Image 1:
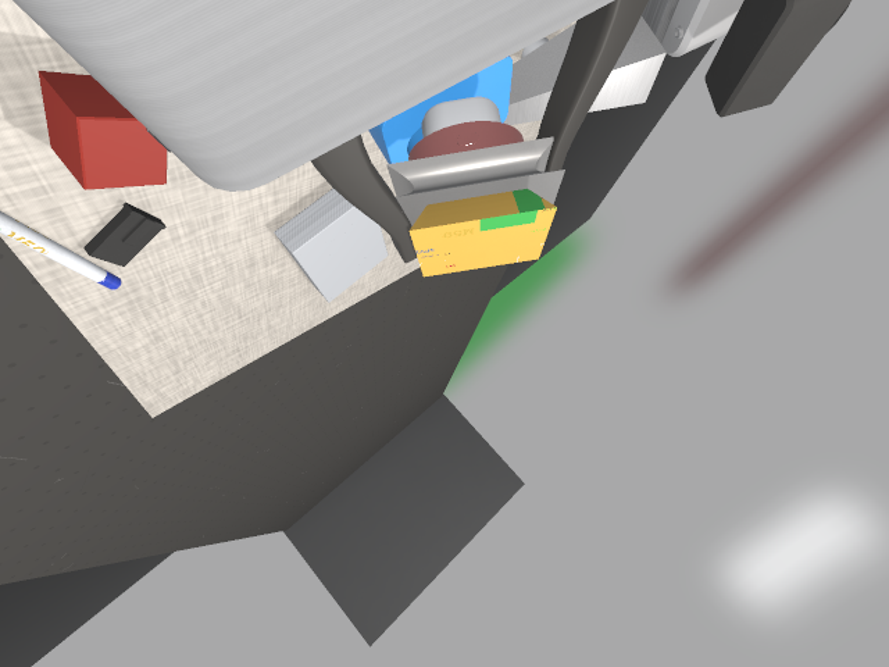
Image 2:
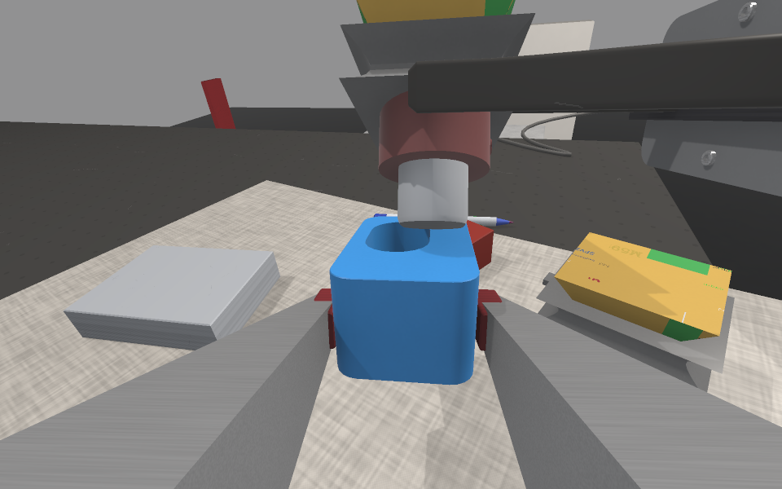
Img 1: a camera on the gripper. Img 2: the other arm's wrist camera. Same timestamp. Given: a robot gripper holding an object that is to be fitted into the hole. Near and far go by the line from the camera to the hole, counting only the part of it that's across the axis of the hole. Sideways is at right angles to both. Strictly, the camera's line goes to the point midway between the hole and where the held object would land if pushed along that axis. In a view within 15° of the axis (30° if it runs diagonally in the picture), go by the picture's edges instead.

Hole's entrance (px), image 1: x=439, y=135
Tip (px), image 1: x=459, y=118
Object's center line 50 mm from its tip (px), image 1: x=478, y=230
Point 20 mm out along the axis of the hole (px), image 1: x=462, y=170
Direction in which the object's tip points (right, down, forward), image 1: [-0.14, -0.97, 0.22]
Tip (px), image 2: x=432, y=225
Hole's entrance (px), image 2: x=399, y=235
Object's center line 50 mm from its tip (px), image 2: x=435, y=63
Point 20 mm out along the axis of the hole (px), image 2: x=398, y=174
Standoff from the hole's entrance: 5.6 mm
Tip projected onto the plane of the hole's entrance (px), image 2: x=432, y=242
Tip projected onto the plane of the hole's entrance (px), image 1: x=453, y=108

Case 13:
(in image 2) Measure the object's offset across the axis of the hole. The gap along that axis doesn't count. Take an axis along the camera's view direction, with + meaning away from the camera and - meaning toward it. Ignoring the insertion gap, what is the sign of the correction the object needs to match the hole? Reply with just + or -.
+

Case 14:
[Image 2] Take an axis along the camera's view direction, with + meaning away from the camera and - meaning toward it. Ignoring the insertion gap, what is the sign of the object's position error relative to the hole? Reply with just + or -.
-

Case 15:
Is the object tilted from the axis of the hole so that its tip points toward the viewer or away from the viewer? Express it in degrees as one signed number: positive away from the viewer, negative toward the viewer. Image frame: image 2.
-21

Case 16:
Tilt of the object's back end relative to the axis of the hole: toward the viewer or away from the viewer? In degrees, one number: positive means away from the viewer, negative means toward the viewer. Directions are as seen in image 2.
21

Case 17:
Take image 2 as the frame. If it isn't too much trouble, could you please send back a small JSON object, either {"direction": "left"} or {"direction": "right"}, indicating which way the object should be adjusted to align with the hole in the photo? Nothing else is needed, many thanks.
{"direction": "left"}
